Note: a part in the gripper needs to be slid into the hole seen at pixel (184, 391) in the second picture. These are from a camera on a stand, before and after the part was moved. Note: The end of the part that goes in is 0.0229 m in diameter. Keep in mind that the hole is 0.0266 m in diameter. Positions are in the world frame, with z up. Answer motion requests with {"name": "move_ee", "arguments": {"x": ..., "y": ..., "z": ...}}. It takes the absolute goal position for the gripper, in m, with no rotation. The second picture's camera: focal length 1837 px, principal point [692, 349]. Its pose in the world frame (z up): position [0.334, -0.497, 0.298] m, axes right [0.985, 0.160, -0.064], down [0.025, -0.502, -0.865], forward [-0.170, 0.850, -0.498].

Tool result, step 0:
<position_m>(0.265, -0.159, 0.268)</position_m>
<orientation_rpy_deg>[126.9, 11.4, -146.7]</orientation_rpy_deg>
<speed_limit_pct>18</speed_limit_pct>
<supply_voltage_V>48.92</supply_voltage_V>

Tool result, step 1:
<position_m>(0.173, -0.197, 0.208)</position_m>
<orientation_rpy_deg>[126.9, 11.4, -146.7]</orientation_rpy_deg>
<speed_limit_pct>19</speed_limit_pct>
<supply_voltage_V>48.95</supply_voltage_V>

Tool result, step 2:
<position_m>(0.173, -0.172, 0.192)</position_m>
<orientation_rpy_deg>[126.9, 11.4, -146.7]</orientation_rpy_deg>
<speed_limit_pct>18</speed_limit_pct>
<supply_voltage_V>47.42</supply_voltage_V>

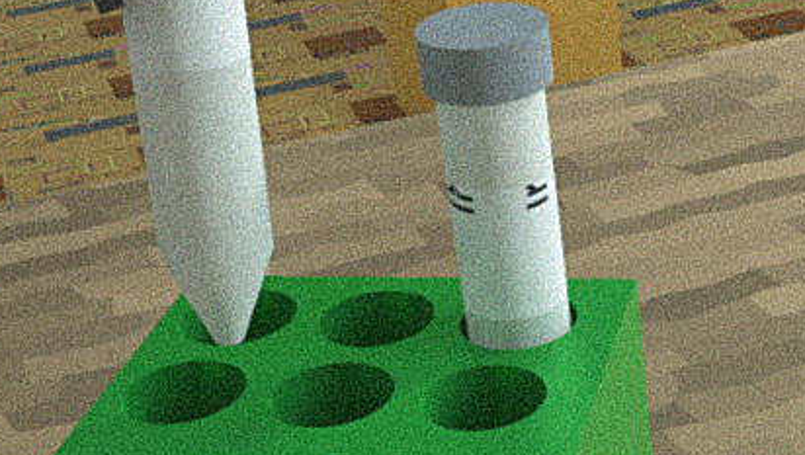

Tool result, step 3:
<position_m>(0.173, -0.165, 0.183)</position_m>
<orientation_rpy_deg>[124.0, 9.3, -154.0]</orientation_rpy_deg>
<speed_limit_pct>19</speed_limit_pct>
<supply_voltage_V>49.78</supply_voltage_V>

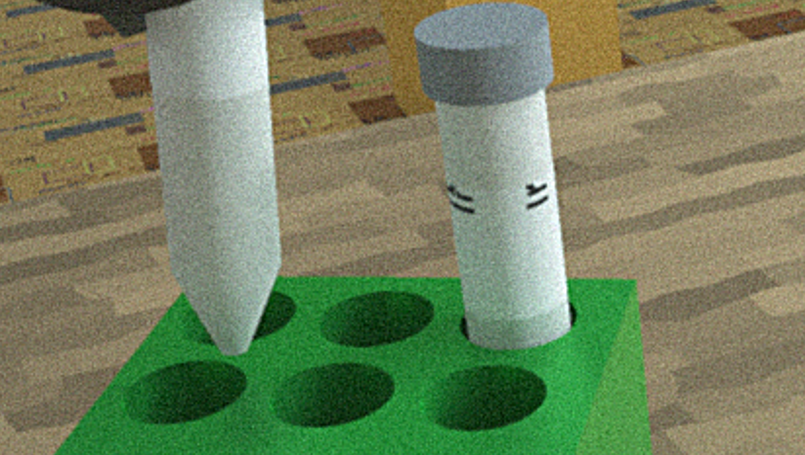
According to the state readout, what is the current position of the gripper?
(0.173, -0.165, 0.183)

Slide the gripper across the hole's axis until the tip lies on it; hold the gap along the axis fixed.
{"name": "move_ee", "arguments": {"x": 0.166, "y": -0.177, "z": 0.183}}
